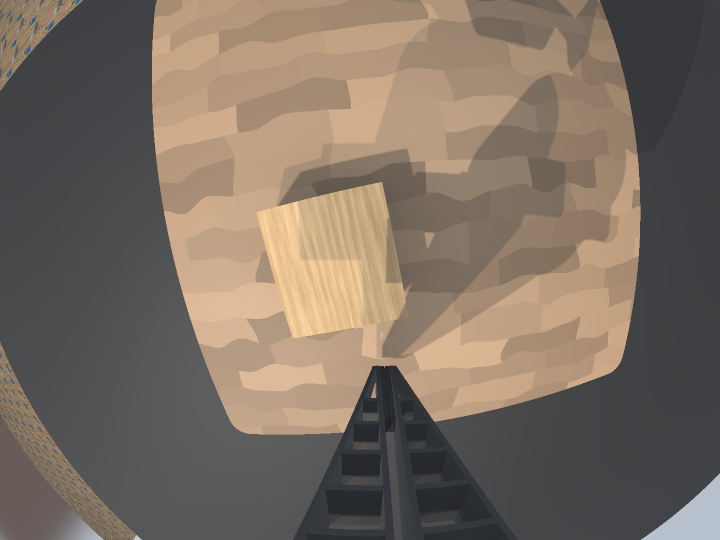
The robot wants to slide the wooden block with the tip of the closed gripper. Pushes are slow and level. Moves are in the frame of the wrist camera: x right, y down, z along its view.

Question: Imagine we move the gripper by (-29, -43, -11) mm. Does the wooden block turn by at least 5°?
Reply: Yes
